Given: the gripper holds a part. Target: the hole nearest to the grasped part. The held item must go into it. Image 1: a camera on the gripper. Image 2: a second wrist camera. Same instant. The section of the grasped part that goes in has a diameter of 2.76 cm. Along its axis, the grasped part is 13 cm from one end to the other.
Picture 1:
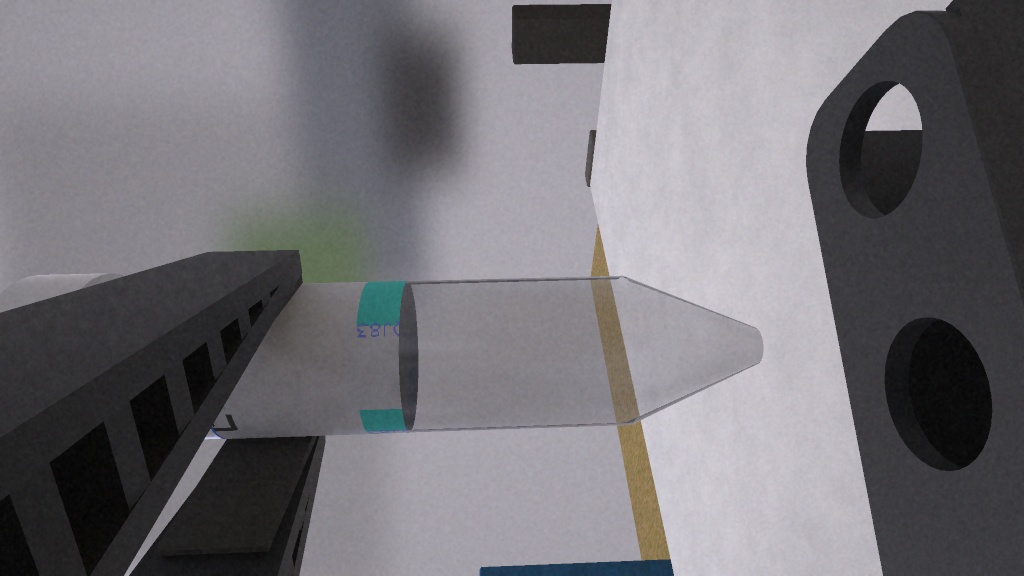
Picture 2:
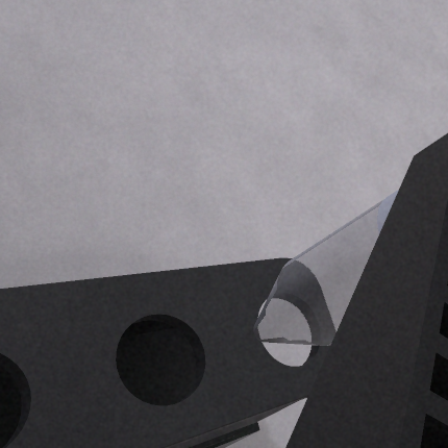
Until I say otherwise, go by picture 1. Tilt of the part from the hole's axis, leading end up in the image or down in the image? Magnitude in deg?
0 deg
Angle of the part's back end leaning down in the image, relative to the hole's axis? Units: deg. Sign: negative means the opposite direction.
0
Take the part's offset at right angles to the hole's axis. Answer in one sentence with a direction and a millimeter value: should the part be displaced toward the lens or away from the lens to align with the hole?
It should be displaced 5 mm away from the lens.
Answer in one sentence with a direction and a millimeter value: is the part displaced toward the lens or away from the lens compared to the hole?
It is displaced 5 mm toward the lens.
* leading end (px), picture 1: (755, 345)
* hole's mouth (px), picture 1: (931, 392)
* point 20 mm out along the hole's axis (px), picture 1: (831, 395)
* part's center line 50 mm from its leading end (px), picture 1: (489, 353)
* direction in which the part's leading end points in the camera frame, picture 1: [1.00, -0.03, 0.04]
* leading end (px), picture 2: (263, 331)
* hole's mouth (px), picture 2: (163, 358)
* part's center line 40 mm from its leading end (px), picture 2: (352, 278)
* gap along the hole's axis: 37 mm
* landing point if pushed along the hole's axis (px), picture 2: (193, 372)
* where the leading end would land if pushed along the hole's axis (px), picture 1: (945, 340)
